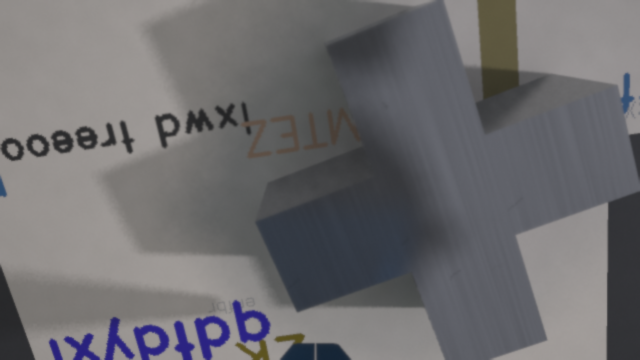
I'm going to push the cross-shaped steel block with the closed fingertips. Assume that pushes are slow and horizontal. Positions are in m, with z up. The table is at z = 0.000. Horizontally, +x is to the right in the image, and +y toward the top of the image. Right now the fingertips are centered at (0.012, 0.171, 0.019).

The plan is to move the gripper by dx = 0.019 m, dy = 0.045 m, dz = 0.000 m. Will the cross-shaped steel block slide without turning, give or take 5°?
No

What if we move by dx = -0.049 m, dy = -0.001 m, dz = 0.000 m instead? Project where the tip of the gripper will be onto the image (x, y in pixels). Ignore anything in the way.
(93, 355)
